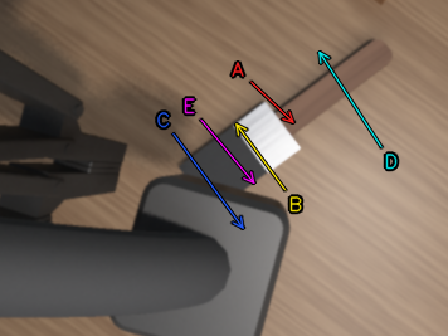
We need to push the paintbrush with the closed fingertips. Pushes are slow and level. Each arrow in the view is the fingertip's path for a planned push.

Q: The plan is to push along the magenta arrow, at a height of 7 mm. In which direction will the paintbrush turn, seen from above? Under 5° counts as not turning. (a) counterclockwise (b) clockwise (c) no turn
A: a
